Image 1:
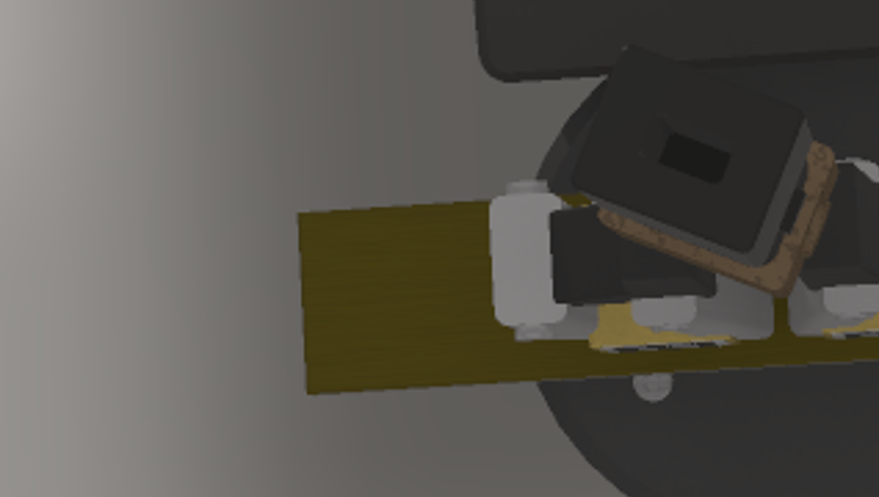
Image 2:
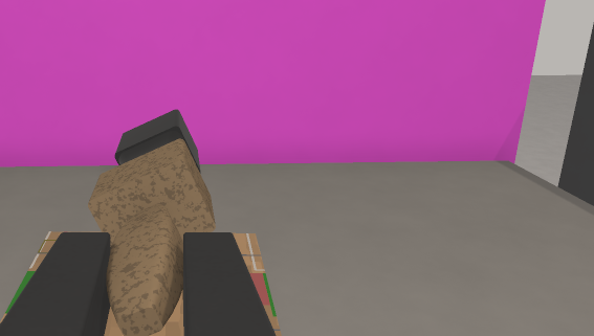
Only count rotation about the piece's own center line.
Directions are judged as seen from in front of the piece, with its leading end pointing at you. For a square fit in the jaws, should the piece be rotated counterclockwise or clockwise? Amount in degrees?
counterclockwise, 25.0°
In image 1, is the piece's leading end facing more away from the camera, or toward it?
toward
